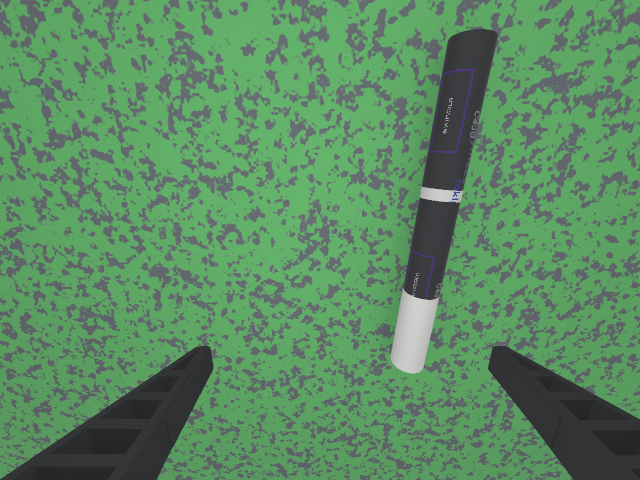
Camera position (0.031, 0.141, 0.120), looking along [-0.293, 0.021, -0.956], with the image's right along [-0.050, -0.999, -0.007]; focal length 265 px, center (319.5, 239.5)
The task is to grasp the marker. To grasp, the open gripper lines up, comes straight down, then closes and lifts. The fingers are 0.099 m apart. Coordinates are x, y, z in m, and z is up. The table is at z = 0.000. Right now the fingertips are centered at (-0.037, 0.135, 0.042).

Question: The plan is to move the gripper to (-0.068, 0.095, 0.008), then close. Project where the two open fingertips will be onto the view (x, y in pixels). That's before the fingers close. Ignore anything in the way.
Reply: (325, 357) and (520, 357)

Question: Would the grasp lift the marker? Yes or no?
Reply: Yes

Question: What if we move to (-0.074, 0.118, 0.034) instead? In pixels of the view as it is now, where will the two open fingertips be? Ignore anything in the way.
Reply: (273, 415) and (507, 416)

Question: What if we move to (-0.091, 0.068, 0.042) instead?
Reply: (393, 459) and (635, 460)
